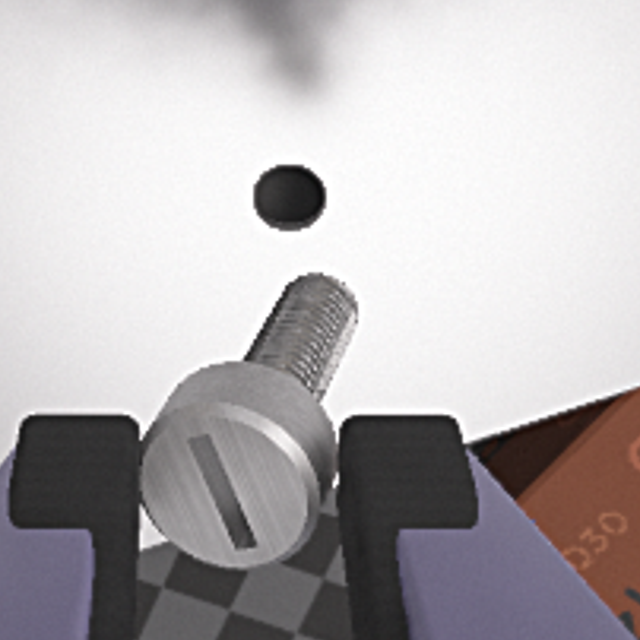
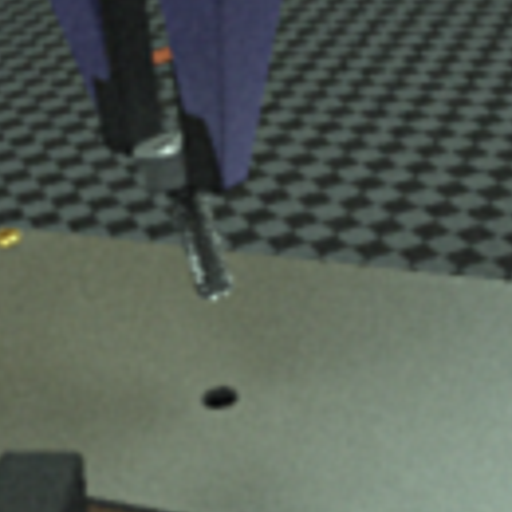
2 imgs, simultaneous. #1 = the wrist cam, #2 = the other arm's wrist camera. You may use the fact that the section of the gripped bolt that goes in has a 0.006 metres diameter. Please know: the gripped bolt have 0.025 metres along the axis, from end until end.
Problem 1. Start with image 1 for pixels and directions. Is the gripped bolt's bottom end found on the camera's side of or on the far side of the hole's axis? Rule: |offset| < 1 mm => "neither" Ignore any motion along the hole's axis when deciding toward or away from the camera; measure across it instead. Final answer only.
neither
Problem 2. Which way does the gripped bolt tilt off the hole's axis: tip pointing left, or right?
Right
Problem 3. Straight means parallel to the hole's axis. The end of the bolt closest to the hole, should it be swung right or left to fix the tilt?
It should be swung left.
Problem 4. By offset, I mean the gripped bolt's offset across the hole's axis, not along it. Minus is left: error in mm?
2.3 mm
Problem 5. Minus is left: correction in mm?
-2.3 mm
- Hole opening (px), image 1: (289, 197)
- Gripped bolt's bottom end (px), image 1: (320, 308)
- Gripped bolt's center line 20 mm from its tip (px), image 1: (244, 451)
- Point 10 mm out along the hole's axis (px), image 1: (288, 249)
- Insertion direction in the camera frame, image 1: [0.05, -0.41, 0.91]
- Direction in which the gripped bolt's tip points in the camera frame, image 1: [0.29, -0.39, 0.88]
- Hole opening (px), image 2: (220, 397)
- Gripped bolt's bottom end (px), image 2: (216, 292)
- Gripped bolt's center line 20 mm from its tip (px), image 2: (178, 171)
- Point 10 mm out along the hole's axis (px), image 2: (212, 347)
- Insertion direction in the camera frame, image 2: [0.09, 0.85, 0.53]
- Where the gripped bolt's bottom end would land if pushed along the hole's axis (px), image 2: (232, 400)
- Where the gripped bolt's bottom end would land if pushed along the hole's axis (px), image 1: (317, 191)
